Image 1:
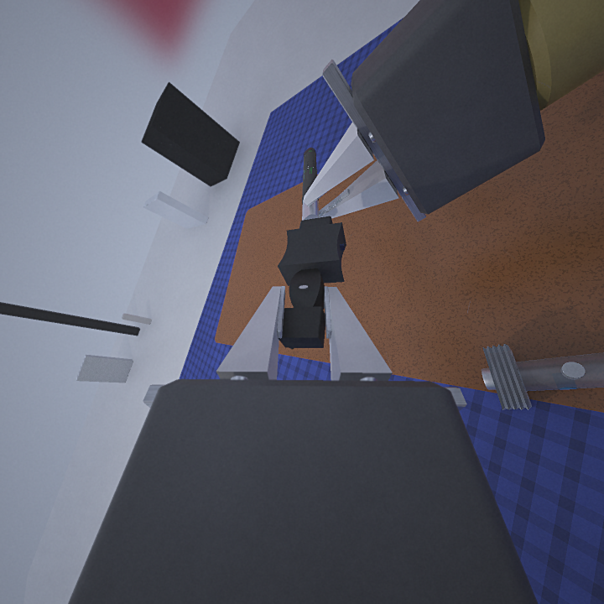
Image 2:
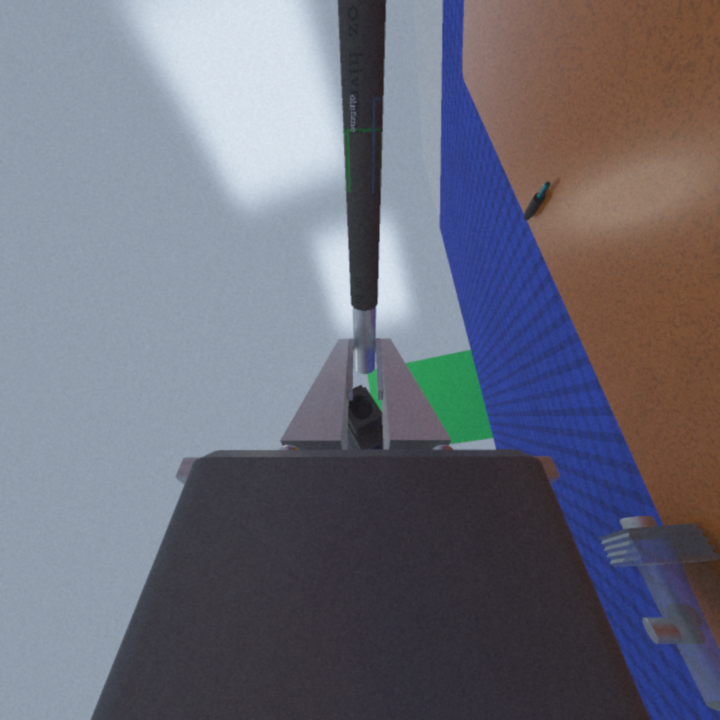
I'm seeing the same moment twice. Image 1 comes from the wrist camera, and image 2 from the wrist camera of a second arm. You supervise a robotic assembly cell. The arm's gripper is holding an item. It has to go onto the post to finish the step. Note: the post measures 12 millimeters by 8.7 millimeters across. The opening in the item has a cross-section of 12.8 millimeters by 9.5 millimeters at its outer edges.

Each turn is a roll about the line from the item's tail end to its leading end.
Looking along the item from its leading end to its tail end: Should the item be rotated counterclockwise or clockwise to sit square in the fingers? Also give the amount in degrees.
Counterclockwise, 16°

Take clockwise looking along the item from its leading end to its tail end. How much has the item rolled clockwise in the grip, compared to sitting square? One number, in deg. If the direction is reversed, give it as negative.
16
